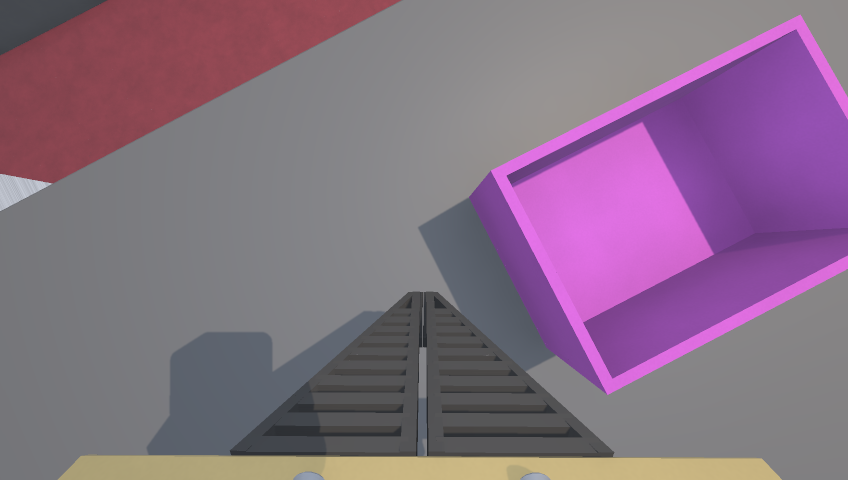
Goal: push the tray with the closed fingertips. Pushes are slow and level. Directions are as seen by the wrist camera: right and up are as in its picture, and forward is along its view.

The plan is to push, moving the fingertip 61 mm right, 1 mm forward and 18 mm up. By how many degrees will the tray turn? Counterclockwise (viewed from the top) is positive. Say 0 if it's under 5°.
0
